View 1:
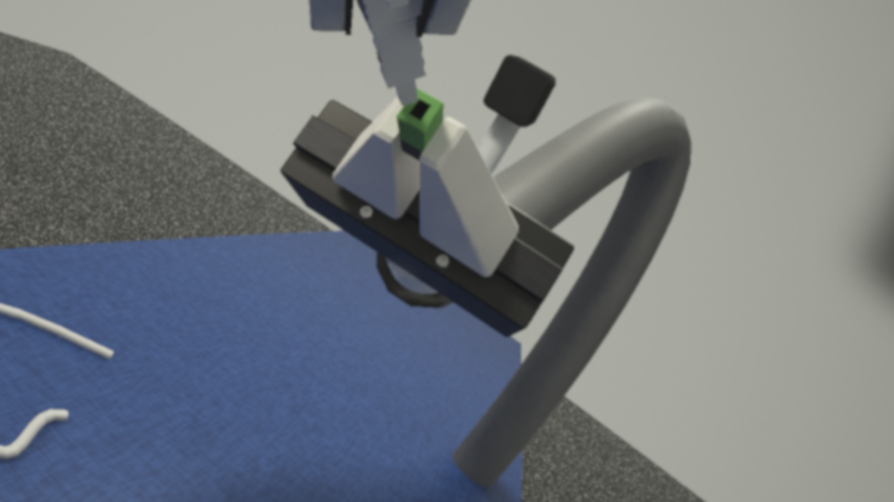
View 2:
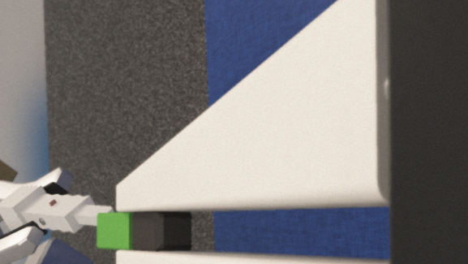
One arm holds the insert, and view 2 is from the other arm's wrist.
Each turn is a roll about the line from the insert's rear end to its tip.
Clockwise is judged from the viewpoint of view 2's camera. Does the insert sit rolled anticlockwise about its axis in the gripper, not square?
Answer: no

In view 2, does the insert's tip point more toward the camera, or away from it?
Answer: toward

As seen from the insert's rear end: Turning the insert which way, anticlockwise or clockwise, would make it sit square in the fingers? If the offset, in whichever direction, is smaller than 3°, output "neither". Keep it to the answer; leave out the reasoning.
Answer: clockwise

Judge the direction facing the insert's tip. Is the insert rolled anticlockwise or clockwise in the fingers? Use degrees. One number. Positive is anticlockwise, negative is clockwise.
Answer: -18

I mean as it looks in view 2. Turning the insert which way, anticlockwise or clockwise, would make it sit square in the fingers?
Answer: anticlockwise
